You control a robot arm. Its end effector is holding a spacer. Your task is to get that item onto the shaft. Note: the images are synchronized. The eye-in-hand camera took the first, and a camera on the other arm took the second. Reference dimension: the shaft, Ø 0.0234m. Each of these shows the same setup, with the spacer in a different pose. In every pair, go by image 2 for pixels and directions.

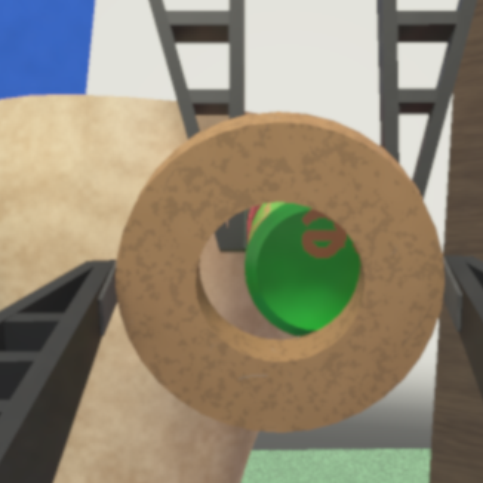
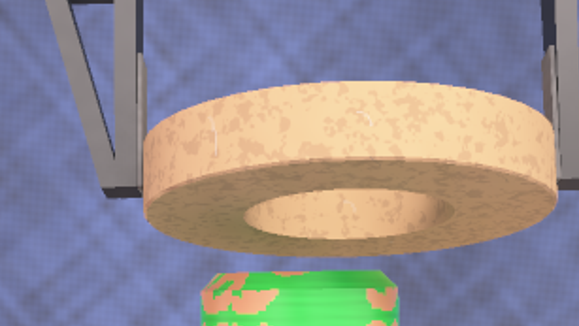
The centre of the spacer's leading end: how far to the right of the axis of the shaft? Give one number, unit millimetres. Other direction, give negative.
6.0
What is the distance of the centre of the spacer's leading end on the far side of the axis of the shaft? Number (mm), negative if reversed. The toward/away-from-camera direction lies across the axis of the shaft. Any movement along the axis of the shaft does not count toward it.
-1.7
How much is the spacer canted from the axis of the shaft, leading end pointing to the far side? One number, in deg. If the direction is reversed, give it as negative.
-10
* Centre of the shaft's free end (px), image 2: [298, 272]
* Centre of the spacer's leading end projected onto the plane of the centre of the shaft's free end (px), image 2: [349, 271]

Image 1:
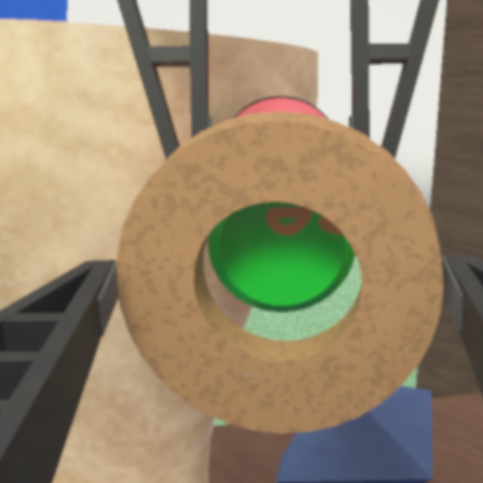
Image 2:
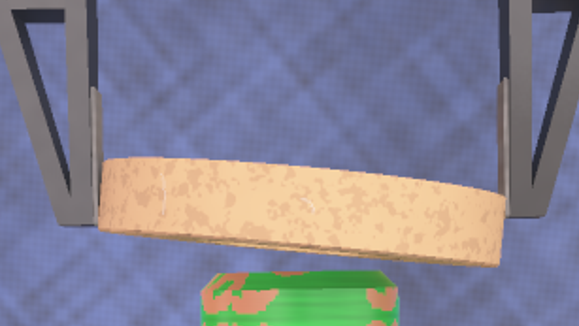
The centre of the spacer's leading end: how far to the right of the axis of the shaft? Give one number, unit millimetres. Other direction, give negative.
-0.1
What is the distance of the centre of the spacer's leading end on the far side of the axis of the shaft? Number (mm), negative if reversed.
2.1
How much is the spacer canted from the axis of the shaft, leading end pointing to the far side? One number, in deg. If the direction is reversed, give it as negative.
1
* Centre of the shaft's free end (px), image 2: [298, 272]
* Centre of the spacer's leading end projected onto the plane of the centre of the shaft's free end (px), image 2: [298, 272]

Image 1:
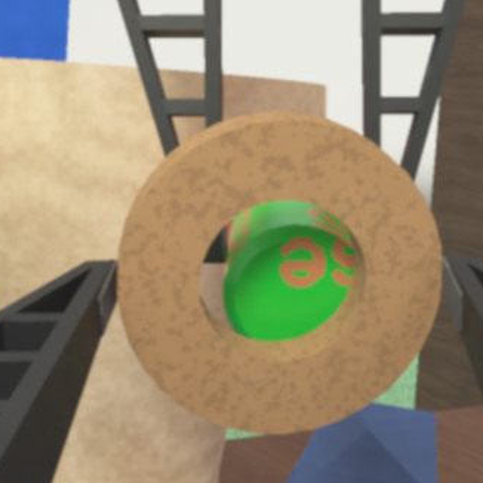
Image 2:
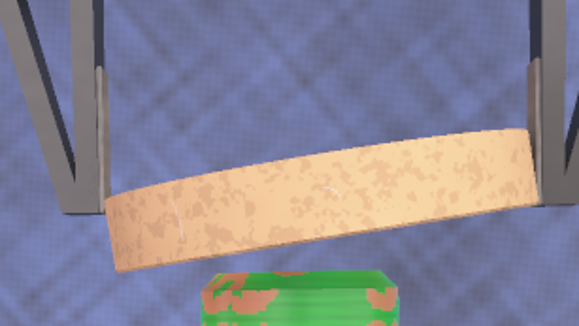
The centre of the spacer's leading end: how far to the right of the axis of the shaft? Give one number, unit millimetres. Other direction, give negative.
3.2
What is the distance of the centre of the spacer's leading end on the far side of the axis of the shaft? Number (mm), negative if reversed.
-6.9
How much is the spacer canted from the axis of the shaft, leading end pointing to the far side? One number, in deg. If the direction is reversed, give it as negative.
2
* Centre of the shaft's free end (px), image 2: [298, 272]
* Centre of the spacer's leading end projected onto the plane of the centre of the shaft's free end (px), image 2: [326, 271]
